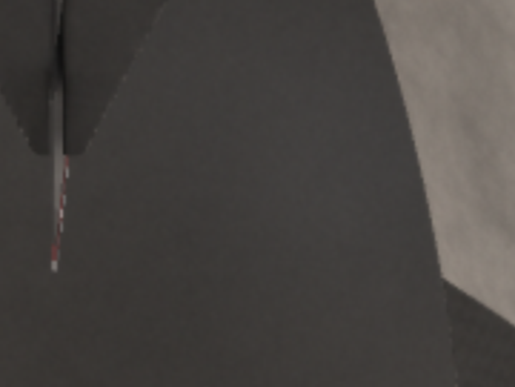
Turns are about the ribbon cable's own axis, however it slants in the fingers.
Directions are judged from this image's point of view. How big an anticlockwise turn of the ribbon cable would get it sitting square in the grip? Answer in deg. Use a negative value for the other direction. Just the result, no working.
5

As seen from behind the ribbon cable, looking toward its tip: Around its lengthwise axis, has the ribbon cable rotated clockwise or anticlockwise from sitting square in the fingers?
clockwise

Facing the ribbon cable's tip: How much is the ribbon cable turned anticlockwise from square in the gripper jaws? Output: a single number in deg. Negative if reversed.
5
